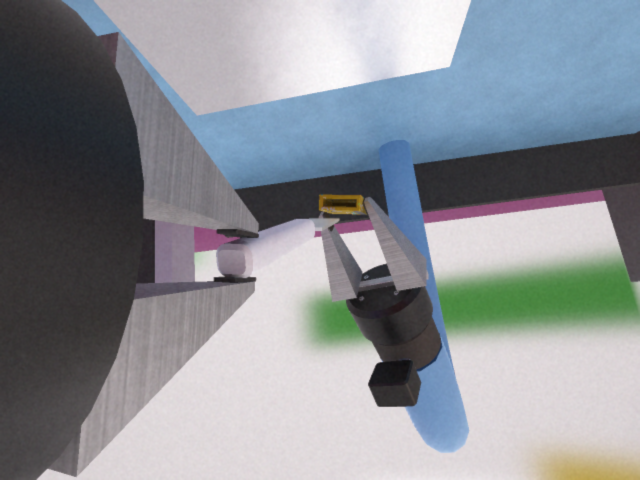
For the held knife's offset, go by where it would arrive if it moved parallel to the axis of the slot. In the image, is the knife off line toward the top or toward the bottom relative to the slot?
Toward the bottom

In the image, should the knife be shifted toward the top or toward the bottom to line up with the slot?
Toward the top

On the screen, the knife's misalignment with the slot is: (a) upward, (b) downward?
(b) downward

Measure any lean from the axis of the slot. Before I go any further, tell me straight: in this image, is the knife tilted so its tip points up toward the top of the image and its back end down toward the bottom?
Yes

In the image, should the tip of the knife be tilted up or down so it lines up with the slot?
down

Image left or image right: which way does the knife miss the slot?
Image left
